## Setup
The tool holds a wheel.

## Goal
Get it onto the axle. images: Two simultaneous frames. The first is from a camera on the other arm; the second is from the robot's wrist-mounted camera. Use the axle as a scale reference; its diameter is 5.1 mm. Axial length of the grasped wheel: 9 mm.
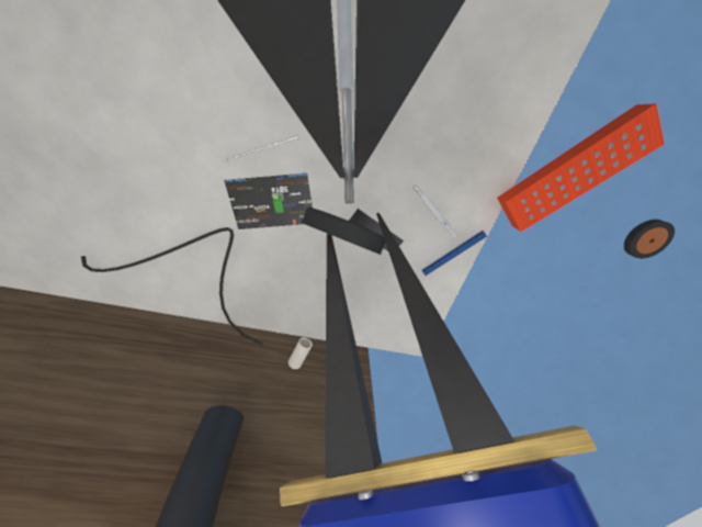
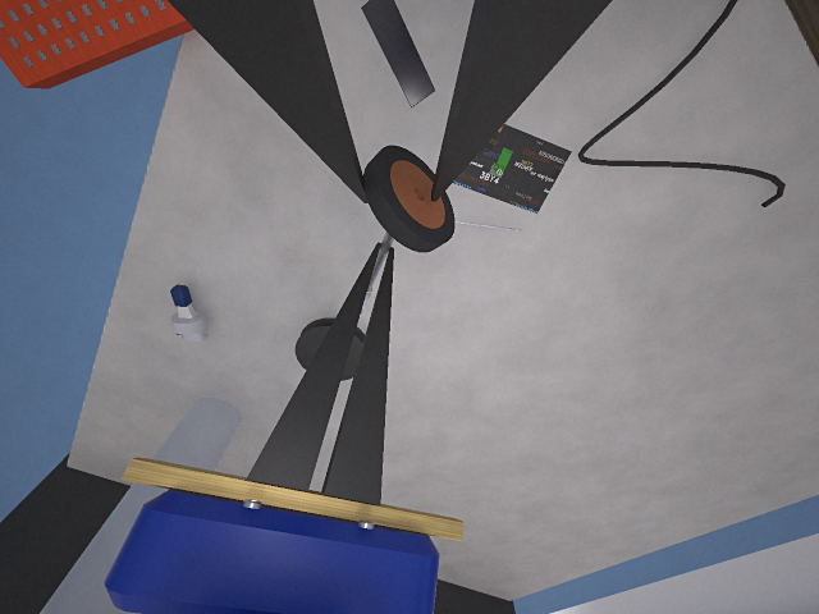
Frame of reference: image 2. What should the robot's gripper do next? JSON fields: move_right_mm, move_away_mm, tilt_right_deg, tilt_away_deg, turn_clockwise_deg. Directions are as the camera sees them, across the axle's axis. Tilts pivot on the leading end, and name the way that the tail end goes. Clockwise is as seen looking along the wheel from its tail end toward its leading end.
{"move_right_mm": -0.8, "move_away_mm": -6.5, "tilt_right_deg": -23, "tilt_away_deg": -9, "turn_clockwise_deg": 0}
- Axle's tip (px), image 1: (349, 202)
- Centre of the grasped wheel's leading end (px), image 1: (347, 223)
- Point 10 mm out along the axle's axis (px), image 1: (350, 221)
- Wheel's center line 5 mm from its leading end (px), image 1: (344, 232)
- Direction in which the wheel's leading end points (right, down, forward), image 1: [0.37, -0.93, -0.07]
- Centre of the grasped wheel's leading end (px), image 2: (405, 206)
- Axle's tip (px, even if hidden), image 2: (393, 229)
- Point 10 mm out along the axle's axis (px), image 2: (399, 214)
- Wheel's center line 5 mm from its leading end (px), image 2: (412, 199)
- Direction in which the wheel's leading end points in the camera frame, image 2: [-0.68, 0.33, 0.66]
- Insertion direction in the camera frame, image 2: [-0.32, 0.40, 0.86]
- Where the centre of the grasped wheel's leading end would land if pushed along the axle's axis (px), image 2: (398, 220)
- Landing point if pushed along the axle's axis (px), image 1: (346, 205)
